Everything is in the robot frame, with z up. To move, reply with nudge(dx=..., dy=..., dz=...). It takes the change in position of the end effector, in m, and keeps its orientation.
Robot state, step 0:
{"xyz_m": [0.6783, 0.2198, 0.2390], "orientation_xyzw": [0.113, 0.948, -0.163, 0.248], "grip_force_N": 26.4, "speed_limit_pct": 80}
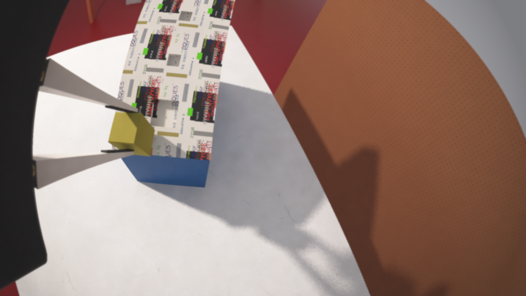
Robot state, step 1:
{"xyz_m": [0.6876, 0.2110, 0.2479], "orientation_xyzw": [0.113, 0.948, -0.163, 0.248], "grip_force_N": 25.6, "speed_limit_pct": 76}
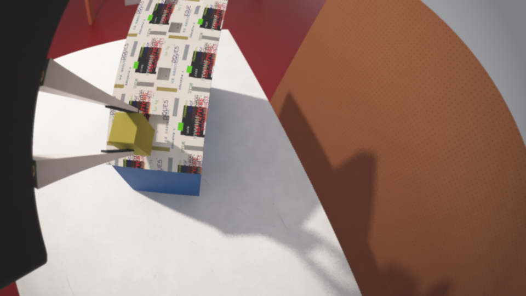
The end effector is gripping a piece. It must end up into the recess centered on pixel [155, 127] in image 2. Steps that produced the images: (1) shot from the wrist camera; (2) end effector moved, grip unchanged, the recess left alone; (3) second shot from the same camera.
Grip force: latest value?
25.6 N
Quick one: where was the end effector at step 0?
[0.6783, 0.2198, 0.2390]
